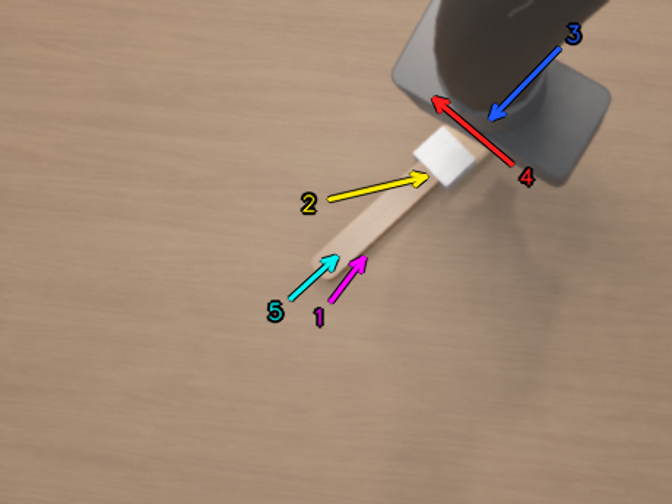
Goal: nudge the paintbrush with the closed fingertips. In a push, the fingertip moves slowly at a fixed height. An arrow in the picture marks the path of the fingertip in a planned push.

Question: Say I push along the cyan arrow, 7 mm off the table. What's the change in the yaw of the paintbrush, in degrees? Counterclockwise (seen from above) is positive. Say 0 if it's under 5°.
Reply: 0
